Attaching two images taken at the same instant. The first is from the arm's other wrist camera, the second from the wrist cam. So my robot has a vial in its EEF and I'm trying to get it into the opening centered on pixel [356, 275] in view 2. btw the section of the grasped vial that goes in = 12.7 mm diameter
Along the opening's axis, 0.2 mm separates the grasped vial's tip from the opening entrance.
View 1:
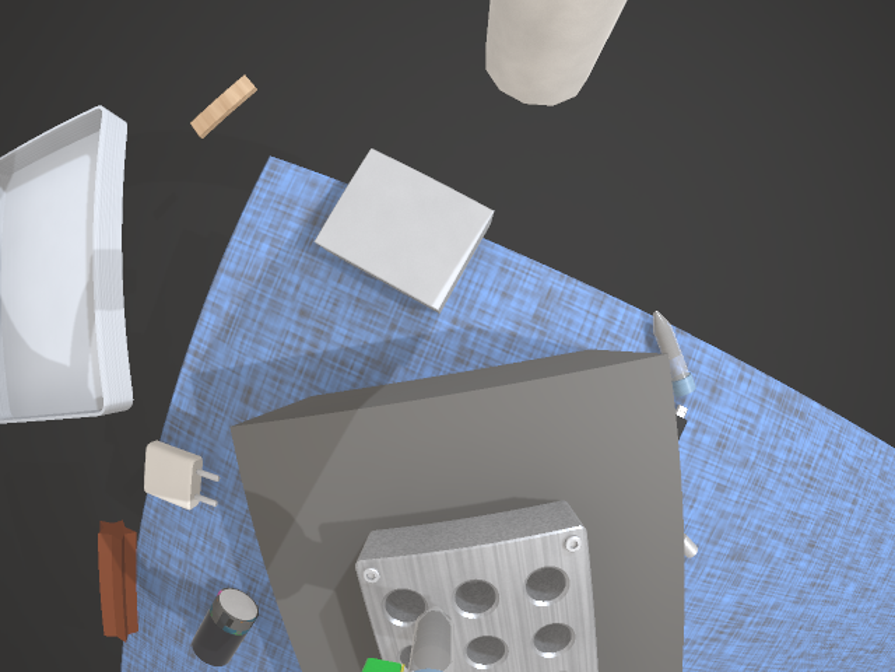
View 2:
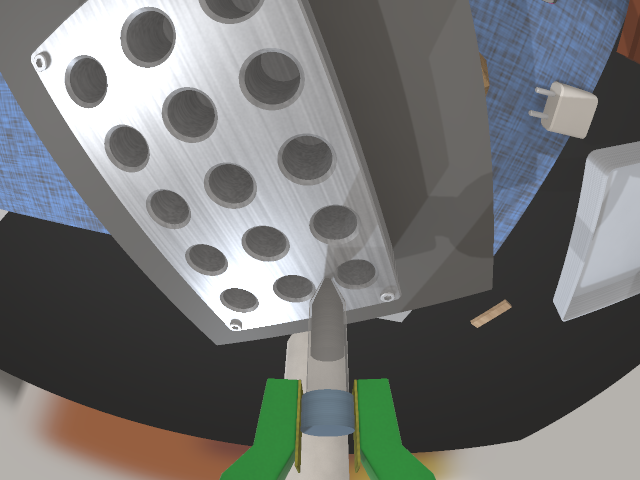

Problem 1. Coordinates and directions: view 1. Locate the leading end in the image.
(435, 609)

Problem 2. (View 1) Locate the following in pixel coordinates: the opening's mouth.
(404, 608)

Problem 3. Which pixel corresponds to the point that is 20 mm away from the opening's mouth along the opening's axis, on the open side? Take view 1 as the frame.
(398, 639)

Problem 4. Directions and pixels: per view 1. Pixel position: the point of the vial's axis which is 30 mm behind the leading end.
(432, 657)

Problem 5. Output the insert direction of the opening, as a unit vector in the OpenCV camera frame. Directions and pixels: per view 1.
[0.00, 0.02, 1.00]

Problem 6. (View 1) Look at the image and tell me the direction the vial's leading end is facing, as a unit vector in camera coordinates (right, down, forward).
[-0.01, 0.06, 1.00]

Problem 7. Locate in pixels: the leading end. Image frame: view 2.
(327, 278)

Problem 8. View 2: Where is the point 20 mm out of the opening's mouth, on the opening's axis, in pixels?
(360, 319)

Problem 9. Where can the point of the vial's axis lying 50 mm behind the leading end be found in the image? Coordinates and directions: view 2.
(327, 410)

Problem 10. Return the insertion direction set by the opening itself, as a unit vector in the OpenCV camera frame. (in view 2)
[0.00, -0.66, 0.75]

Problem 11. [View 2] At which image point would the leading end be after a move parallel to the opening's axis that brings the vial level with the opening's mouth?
(327, 278)

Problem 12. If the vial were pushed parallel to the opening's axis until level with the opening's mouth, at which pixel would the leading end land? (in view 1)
(435, 609)

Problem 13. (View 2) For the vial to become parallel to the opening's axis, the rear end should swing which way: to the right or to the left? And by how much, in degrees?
0 degrees

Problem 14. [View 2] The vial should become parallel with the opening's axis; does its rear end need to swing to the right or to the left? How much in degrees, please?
0 degrees

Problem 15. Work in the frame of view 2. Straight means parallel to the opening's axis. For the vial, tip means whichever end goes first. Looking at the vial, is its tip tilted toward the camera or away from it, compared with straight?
toward

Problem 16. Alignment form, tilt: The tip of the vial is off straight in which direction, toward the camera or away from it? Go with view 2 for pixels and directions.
The tip is off straight by 3° toward the camera.

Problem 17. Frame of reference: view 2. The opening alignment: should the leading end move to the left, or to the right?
right

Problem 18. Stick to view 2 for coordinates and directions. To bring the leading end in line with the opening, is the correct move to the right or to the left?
right

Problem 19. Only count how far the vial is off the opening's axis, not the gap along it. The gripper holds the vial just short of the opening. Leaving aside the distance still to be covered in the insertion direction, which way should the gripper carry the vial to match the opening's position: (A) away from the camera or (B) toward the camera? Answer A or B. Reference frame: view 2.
B
